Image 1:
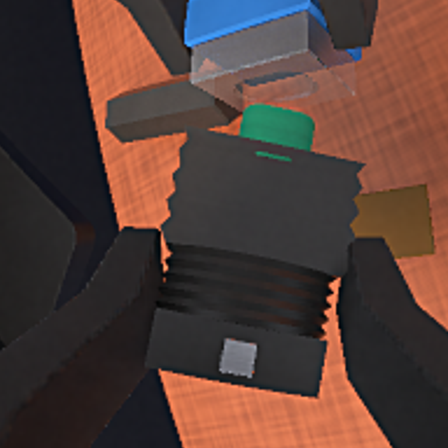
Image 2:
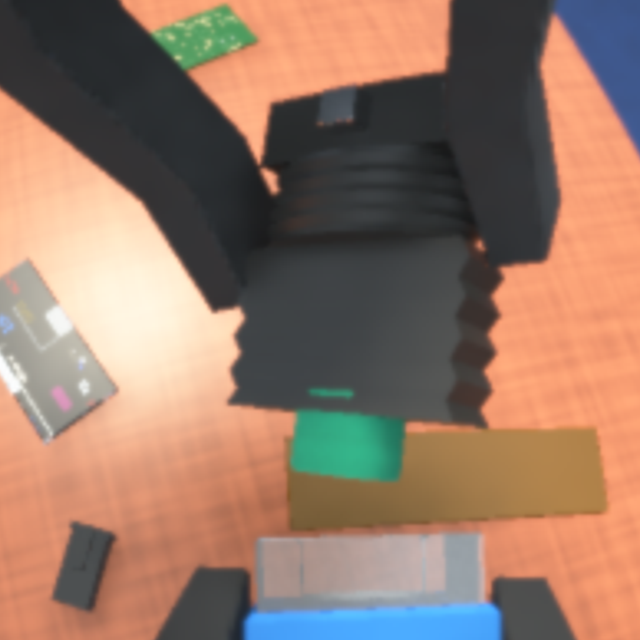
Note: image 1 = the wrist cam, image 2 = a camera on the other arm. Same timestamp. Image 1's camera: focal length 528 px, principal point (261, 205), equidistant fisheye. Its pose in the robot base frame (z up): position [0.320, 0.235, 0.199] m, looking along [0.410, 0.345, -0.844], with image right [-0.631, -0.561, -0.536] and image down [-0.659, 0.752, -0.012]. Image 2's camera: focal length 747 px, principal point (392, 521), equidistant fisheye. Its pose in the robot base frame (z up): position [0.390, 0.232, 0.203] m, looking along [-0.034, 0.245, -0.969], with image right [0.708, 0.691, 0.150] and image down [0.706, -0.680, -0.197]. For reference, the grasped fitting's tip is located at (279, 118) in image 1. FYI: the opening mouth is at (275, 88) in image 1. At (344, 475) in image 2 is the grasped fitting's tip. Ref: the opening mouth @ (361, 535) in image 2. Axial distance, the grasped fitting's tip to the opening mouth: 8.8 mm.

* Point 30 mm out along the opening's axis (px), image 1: (275, 216)
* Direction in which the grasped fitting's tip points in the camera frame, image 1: [0.18, -0.95, 0.27]
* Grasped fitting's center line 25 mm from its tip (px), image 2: (363, 303)
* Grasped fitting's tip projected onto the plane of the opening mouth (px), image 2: (346, 536)
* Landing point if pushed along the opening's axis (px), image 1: (279, 82)
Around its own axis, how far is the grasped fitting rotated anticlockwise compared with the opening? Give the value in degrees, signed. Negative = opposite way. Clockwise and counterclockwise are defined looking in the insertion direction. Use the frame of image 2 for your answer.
-38
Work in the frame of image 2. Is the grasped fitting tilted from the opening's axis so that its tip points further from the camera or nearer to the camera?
Further
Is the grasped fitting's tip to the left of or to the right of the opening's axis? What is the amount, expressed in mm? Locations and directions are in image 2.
2.2 mm left
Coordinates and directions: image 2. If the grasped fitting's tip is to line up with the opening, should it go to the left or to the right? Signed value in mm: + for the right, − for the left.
+2.2
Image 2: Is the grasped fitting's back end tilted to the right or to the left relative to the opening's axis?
Right
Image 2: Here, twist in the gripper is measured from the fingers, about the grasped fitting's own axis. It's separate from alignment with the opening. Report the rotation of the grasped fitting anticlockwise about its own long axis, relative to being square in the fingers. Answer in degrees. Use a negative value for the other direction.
-5
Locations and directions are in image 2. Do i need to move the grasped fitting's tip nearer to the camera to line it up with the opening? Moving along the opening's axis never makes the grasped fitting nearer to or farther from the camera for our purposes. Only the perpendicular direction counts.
No
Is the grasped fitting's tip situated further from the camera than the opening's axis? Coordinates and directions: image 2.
No
